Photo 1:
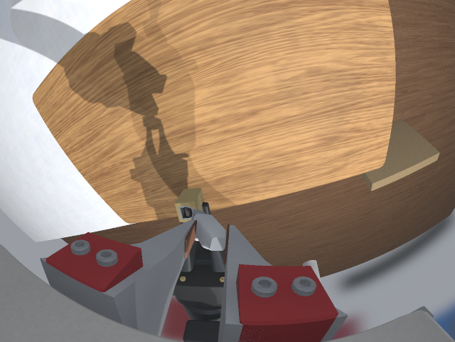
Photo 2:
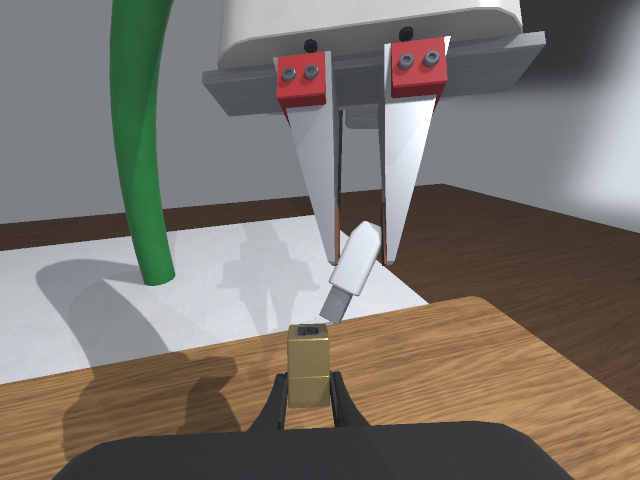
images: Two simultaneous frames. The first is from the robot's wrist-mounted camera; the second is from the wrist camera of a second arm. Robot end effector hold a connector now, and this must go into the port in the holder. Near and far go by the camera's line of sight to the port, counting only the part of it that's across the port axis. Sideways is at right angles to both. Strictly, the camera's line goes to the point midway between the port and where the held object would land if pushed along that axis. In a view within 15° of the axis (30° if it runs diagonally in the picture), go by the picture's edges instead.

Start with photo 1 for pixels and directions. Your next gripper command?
Swing the connector's tail end 20° left and 19° away from the camera, pivoting on its leading end. Twist it 22° counterclockwise, as seen from its tail end. Shift the connector 7.1 mm left and 4.2 mm away from the camera. Then slide it straight in.
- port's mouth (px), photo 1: x=186, y=212
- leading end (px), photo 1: x=197, y=215
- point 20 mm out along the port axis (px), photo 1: x=178, y=230
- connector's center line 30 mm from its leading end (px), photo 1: x=212, y=236
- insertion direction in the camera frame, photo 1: [0.05, -0.31, 0.95]
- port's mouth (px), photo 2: x=307, y=330
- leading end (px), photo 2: x=330, y=319
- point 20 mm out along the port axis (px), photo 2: x=307, y=277
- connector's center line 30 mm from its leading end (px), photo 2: x=363, y=246
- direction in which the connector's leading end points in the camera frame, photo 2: [-0.43, 0.90, -0.09]
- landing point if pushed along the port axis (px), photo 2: x=330, y=330
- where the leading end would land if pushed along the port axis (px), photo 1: x=198, y=212
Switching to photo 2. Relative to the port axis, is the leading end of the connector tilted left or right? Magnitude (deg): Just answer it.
left, 26°
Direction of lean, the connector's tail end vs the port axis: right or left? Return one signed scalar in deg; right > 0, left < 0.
26
